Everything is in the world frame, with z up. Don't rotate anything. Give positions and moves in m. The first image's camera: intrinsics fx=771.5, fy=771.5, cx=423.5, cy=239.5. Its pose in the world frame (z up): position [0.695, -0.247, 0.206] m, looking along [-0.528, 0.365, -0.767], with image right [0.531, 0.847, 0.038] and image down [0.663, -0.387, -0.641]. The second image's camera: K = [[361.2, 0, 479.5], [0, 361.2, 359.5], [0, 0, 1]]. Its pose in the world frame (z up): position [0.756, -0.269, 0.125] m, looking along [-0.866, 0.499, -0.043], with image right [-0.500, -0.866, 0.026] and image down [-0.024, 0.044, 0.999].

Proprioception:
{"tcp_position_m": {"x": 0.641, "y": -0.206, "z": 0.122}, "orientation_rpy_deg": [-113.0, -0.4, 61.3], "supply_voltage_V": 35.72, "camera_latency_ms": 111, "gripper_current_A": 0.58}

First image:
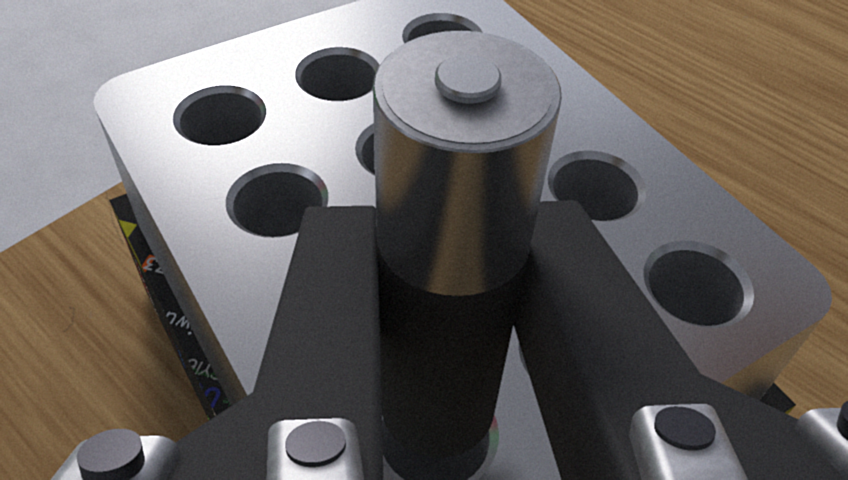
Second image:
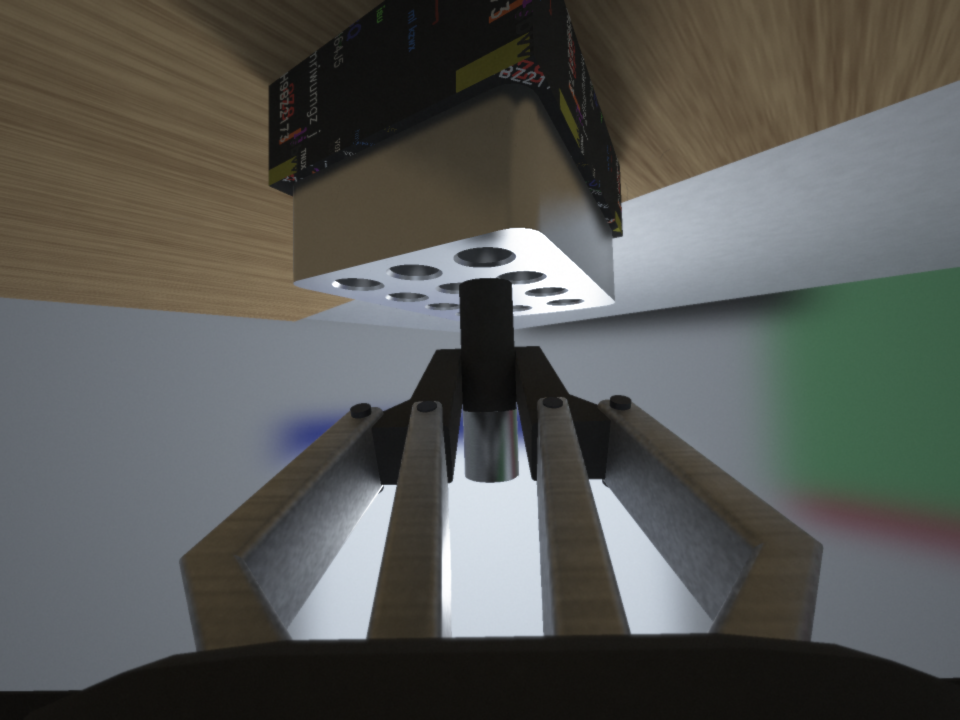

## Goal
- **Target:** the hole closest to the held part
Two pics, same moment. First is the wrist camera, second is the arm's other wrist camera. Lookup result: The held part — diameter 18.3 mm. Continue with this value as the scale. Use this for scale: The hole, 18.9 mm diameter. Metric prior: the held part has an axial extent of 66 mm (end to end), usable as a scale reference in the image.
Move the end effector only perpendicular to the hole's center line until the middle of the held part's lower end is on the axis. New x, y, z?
{"x": 0.641, "y": -0.206, "z": 0.122}
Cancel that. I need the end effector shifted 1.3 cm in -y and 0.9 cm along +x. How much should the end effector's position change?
{"x": 0.009, "y": -0.013, "z": 0.000}
